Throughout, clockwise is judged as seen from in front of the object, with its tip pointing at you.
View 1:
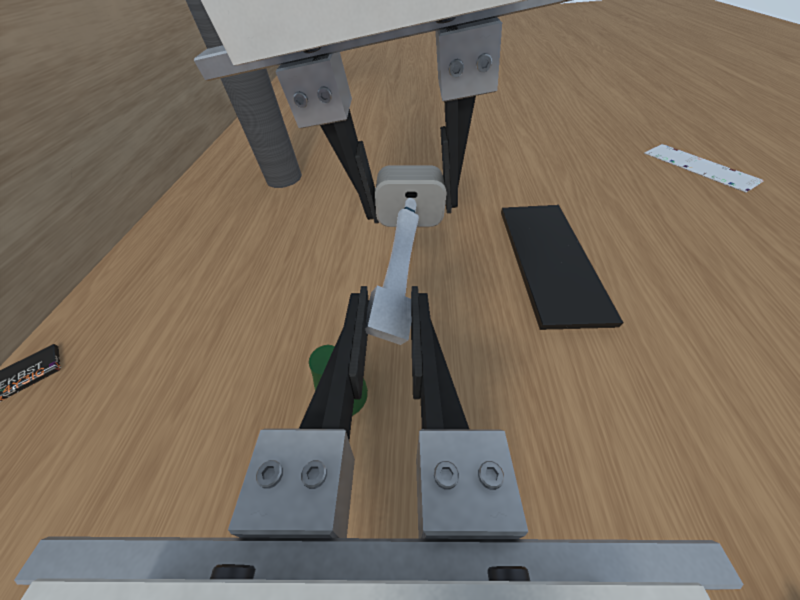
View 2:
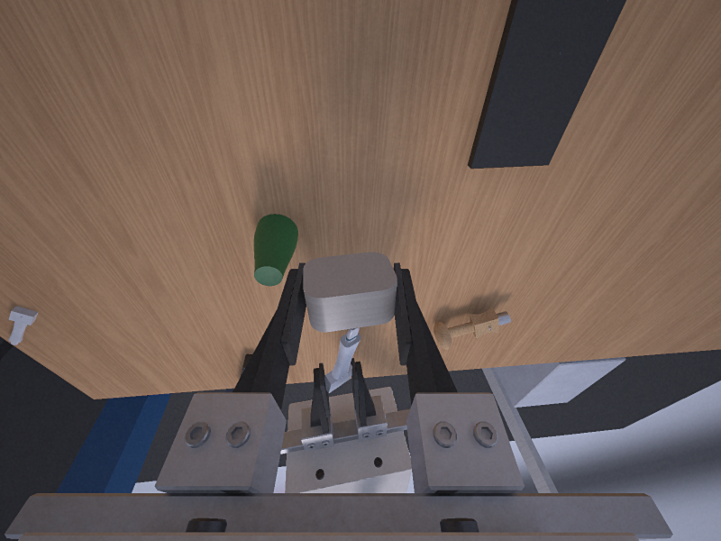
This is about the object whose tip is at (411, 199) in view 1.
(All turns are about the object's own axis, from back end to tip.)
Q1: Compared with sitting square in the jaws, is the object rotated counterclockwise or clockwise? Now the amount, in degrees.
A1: Counterclockwise, 26°
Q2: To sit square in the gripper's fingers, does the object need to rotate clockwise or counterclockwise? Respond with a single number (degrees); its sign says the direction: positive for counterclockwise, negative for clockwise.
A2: -26
